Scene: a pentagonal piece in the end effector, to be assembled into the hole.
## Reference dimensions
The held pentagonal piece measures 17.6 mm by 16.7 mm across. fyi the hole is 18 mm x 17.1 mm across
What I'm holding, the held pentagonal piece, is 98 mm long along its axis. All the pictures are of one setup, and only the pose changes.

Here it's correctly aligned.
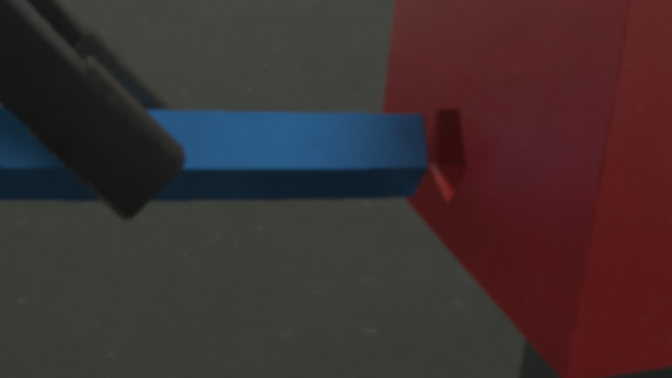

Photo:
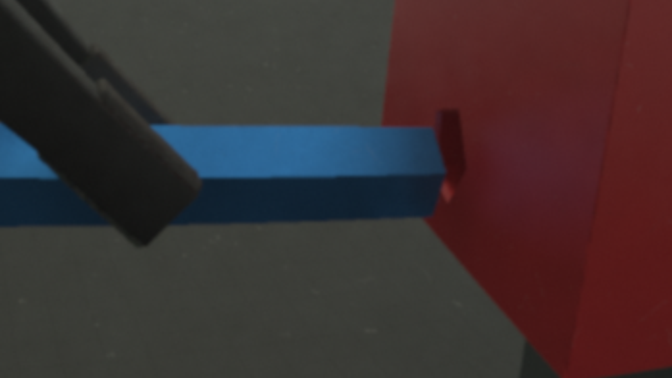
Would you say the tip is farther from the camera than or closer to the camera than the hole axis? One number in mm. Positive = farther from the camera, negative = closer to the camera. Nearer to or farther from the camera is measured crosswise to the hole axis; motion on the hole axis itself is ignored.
-4
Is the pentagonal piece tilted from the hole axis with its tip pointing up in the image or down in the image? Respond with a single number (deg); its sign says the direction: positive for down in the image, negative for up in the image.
0
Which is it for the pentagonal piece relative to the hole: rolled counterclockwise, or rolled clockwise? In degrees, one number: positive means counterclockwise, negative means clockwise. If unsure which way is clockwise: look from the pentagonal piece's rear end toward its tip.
18
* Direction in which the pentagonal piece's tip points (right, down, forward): [0.87, 0.02, 0.50]

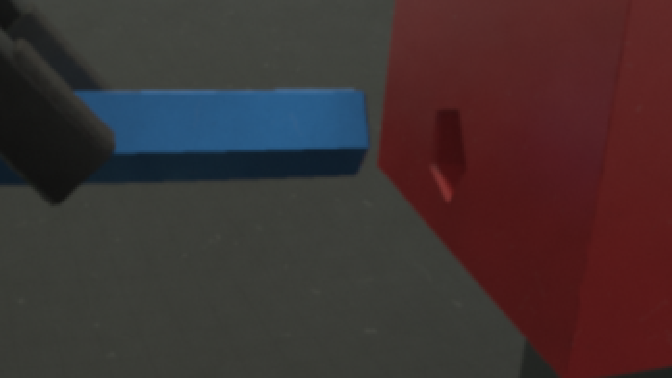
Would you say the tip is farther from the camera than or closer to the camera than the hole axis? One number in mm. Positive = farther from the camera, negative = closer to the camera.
-2
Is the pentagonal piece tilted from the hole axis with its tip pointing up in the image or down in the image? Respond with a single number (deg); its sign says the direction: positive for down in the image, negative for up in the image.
-2
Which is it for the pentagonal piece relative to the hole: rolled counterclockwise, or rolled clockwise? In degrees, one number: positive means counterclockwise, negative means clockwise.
-3
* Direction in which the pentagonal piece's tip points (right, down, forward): [0.89, 0.00, 0.45]

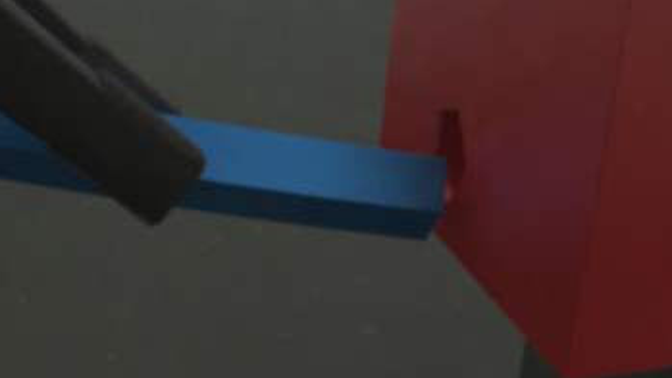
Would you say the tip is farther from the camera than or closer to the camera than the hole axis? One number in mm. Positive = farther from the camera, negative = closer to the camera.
-3
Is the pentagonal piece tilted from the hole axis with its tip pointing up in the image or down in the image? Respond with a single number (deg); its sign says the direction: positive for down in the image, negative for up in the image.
9
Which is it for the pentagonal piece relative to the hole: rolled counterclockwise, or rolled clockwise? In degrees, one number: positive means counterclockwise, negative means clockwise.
0
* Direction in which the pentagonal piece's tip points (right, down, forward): [0.90, 0.17, 0.39]

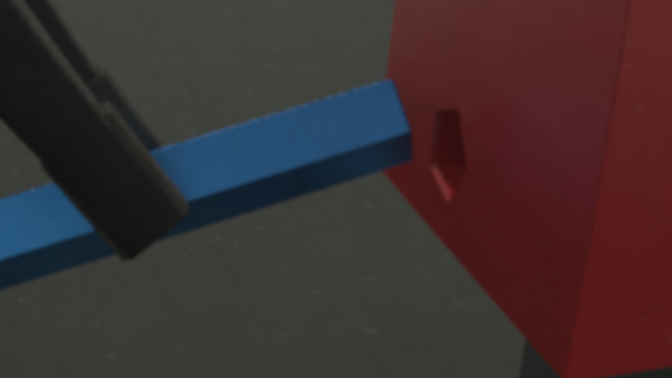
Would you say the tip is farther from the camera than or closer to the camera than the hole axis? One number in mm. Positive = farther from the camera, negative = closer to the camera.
-3
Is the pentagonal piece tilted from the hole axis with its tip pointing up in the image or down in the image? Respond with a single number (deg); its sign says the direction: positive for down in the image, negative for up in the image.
-17
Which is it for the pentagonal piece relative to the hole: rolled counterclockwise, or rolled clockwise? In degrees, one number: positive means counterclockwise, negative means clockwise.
0
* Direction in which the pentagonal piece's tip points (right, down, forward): [0.92, -0.29, 0.29]

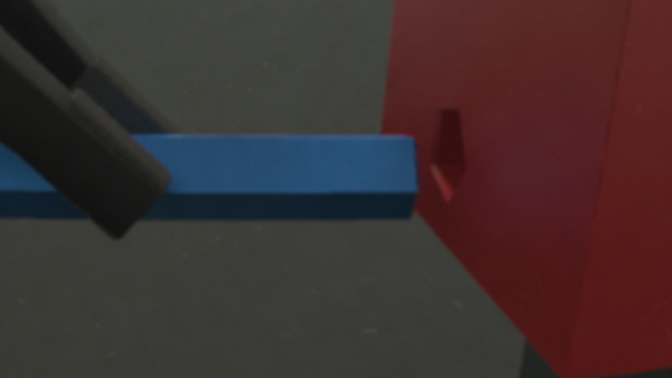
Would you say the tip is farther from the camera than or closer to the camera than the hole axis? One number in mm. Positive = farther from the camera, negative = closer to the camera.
2
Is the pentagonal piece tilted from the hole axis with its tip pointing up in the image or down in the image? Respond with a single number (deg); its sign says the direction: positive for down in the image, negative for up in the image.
0
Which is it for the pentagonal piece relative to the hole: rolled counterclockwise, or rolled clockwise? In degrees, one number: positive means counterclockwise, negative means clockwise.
-1
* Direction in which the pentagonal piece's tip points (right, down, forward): [0.96, 0.01, 0.29]

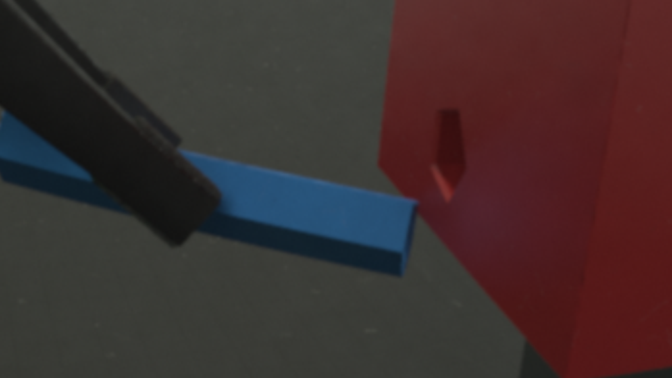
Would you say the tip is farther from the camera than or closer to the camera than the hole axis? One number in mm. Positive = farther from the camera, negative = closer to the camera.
14
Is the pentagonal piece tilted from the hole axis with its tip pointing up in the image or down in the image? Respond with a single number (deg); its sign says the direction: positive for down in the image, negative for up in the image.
13
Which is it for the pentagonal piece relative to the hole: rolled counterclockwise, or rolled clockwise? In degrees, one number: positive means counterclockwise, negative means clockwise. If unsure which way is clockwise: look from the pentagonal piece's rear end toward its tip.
0
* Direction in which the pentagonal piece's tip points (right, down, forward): [0.98, 0.19, 0.04]
